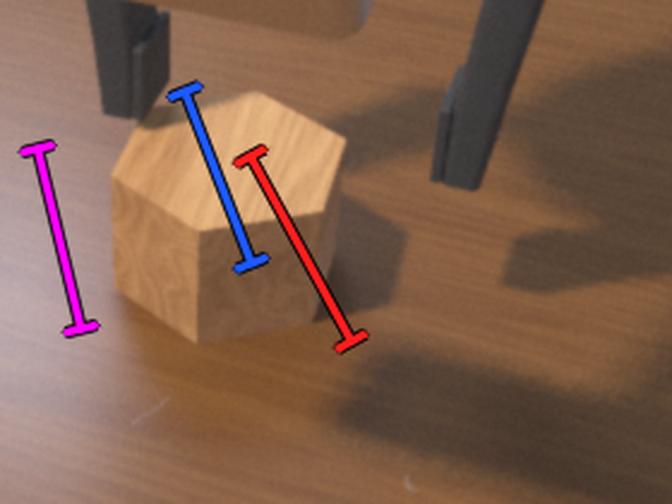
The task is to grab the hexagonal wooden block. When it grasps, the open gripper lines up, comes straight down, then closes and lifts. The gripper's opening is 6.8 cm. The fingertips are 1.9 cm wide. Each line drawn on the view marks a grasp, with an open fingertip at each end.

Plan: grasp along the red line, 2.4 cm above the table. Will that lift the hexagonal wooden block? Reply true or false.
false
